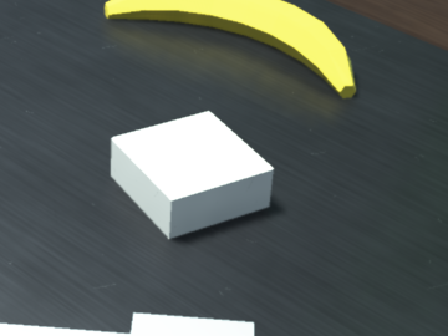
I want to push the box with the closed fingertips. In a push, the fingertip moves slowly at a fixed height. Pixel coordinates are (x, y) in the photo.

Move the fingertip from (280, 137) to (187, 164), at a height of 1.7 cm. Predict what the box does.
It slides along with almost no turn.
